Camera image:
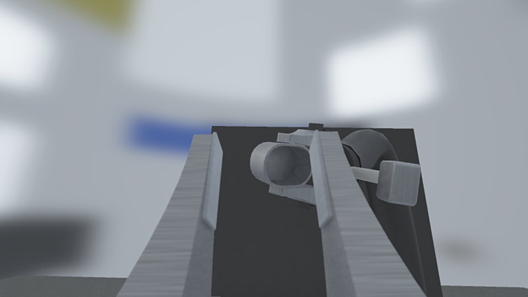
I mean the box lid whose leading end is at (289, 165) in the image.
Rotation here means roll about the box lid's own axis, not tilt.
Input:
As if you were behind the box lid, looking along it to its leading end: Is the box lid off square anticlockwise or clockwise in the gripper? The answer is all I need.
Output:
clockwise

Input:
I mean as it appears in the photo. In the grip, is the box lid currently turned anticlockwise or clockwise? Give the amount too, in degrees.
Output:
anticlockwise, 5 deg
